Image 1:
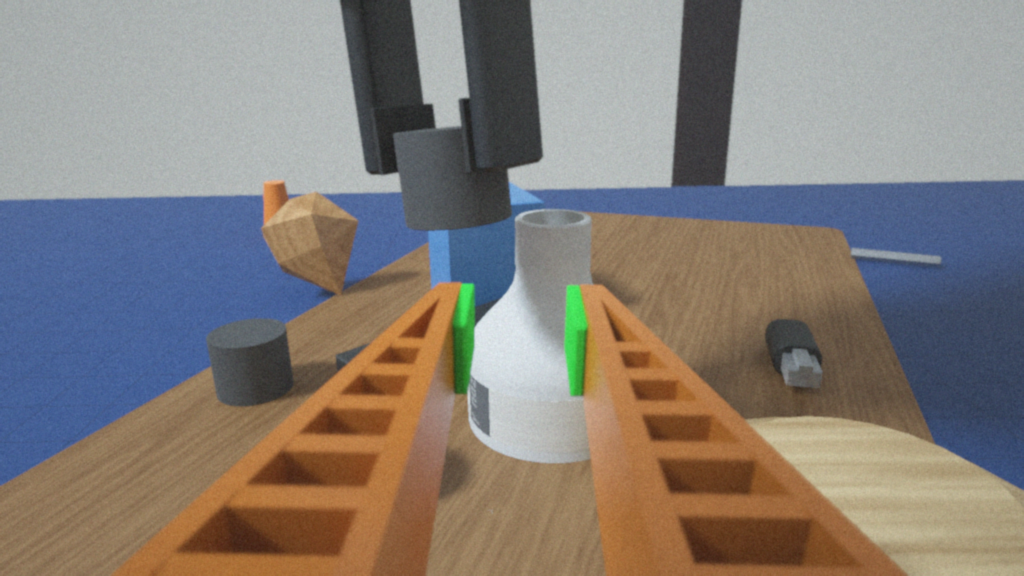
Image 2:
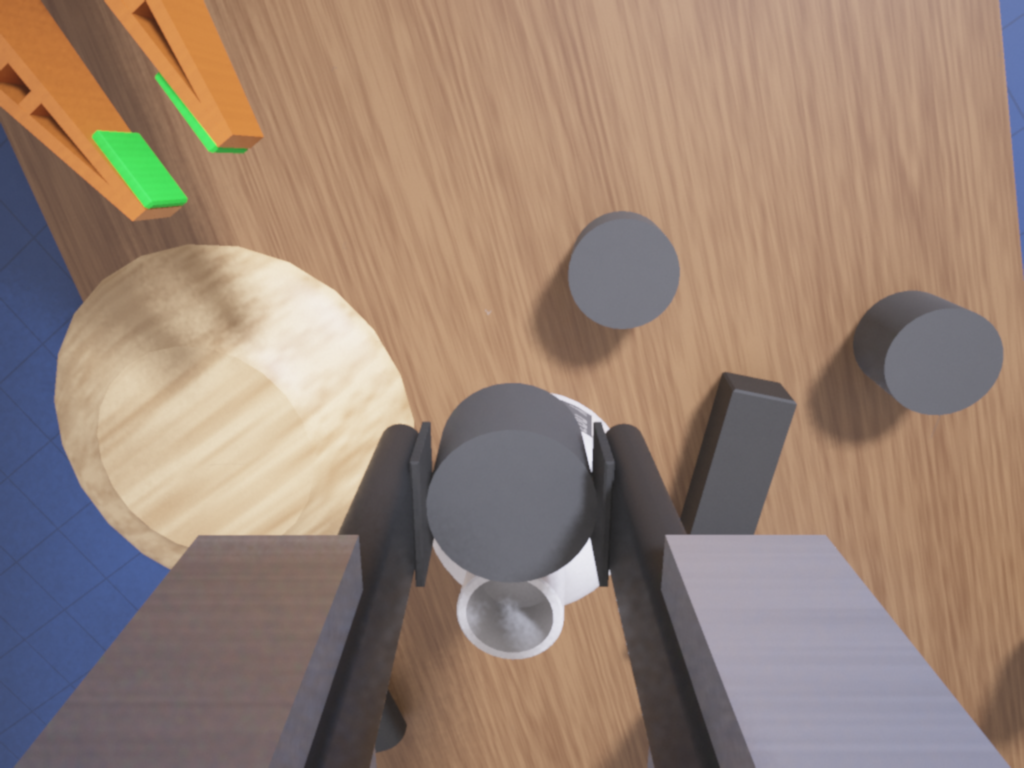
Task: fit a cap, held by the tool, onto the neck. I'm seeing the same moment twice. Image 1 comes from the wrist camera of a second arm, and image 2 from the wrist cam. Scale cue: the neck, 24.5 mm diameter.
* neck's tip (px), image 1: [553, 217]
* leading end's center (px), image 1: [459, 220]
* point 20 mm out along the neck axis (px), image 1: [553, 154]
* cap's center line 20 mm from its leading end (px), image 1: [450, 143]
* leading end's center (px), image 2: [512, 450]
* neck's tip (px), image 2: [509, 615]
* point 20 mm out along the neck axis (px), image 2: [498, 676]
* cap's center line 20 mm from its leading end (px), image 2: [512, 497]
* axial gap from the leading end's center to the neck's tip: 8.0 mm
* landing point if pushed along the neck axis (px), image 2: [516, 435]
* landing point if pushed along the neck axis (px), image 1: [460, 248]
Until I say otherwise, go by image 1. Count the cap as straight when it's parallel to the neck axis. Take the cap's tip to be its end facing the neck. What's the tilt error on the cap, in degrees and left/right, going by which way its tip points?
5° right
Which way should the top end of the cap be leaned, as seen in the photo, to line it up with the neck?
Right
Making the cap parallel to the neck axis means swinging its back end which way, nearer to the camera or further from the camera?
nearer
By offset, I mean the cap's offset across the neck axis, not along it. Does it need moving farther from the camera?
Yes.
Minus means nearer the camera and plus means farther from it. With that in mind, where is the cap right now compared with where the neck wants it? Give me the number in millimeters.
-34.9 mm
